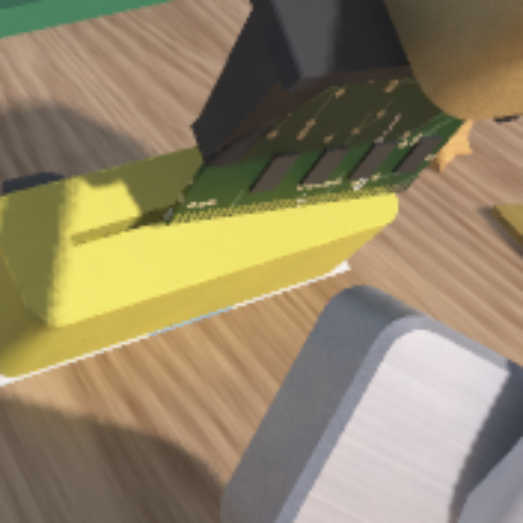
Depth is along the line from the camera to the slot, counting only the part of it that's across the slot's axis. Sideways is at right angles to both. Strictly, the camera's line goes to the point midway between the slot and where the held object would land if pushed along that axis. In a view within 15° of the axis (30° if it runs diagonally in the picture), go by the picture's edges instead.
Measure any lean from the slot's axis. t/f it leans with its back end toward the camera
false

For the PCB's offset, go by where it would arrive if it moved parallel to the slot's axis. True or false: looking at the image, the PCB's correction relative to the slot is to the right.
False

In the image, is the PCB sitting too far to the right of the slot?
Yes

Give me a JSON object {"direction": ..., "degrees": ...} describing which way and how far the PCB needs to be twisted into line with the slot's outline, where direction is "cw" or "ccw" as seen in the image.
{"direction": "ccw", "degrees": 5}

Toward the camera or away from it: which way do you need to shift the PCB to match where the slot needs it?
Toward

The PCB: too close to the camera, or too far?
Too far

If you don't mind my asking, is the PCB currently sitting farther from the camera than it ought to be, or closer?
farther
